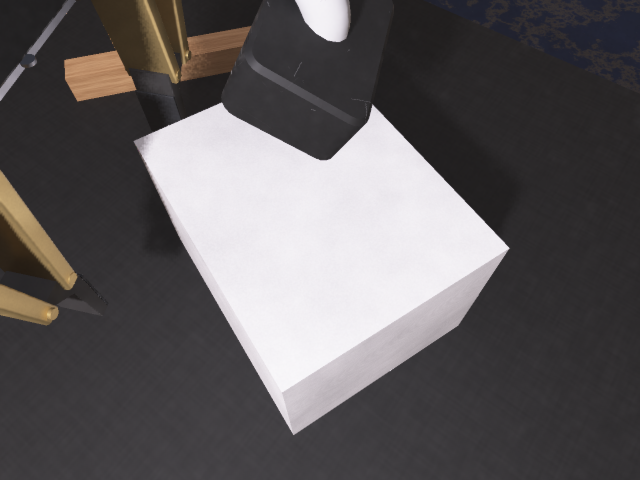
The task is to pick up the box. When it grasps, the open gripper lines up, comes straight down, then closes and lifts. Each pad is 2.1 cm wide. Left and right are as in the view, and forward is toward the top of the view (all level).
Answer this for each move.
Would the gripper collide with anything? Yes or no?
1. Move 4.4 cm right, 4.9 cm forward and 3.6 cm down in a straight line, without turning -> Yes
